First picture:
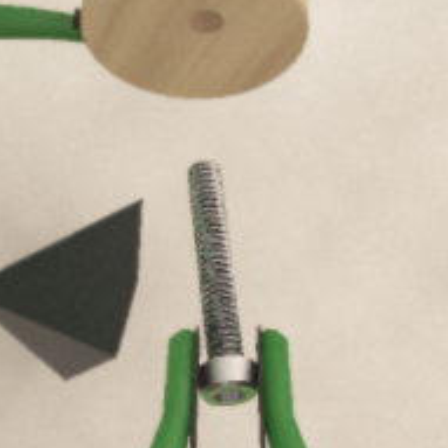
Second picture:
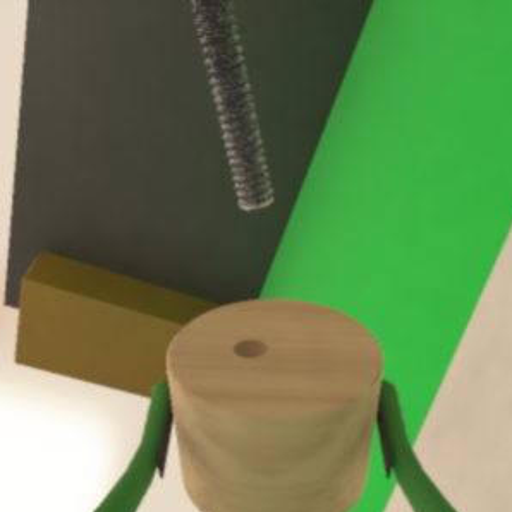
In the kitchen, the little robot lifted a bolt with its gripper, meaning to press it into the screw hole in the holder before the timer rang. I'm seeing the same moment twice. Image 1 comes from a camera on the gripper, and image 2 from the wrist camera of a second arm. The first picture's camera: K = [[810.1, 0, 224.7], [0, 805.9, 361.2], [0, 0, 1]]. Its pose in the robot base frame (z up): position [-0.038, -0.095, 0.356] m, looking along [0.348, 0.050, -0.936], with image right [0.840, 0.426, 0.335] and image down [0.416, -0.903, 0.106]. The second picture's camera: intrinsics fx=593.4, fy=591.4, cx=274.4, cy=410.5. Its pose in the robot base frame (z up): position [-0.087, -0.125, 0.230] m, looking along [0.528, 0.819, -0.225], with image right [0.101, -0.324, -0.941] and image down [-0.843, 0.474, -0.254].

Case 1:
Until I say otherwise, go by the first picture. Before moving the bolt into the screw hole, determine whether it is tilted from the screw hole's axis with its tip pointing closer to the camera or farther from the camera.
farther
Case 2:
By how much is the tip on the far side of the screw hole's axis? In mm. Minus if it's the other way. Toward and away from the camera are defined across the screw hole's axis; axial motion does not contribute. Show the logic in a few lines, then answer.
The first picture: tip at (203, 169), screw hole at (206, 22)
The second picture: tip at (256, 203), screw hole at (250, 348)
Let g be the gap along the axis, d the offset away from the first picture's camera, and s the offset to the right in the first picture
s ≈ -0.4 mm
In the first picture it looks 23.8 mm out along the axis: 0.8 g + 0.6 d = 23.8
In the second picture it looks 1.7 mm across the axis (right is positive): 0.95 d - 0.3 s = 1.7
Solving: g = 28.5 mm, d = 1.7 mm
Final answer: 1.7
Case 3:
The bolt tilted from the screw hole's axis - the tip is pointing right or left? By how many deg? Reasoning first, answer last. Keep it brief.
Tip at (203, 169)
30 mm back along its center line: (221, 321)
If it were straight, that would be at (203, 334)
The difference has a component of 17.3 px right
At about 6.19 px/mm, that's 17.3 / 6.19 = 2.8 mm
Its back end leans asin(2.8 / 30) = 5° that way, so its tip points left
Final answer: left, 5°
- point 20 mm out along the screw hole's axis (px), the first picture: (206, 120)
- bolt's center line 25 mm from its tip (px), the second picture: (217, 27)
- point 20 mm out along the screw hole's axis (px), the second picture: (247, 252)
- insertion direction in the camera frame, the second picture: [0.00, 0.78, 0.63]
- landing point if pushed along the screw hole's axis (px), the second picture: (259, 348)
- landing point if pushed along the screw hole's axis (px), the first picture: (203, 28)
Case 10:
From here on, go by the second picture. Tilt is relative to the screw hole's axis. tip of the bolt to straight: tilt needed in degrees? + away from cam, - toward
+2°
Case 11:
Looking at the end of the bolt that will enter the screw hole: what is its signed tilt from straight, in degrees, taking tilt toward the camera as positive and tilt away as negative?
2°
